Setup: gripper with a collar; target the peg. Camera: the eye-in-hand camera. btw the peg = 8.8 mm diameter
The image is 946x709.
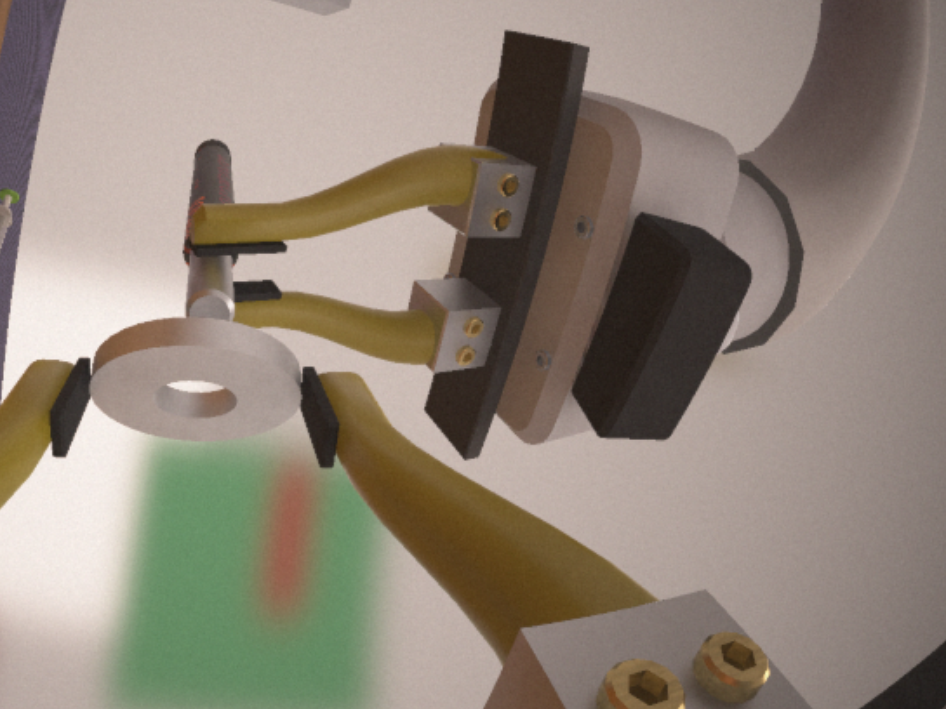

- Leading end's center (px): (196, 373)
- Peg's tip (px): (209, 313)
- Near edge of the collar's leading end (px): (196, 315)
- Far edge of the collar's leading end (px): (196, 416)
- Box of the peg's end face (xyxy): [189, 295, 229, 331]
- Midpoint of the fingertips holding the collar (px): (195, 381)
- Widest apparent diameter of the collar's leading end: 207 px
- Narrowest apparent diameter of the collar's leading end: 100 px
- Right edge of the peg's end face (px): (229, 314)
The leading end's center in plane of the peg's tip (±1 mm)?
No
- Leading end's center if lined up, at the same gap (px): (208, 373)
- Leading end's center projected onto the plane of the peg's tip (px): (199, 313)
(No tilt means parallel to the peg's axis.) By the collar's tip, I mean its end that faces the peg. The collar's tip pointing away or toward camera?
toward
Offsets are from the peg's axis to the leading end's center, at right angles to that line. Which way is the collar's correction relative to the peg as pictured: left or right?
Right
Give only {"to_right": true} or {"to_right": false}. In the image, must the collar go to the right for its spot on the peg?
{"to_right": true}
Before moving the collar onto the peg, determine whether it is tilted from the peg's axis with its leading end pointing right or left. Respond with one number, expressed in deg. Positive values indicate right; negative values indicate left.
1
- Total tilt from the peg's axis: 27°
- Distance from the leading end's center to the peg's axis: 2 mm
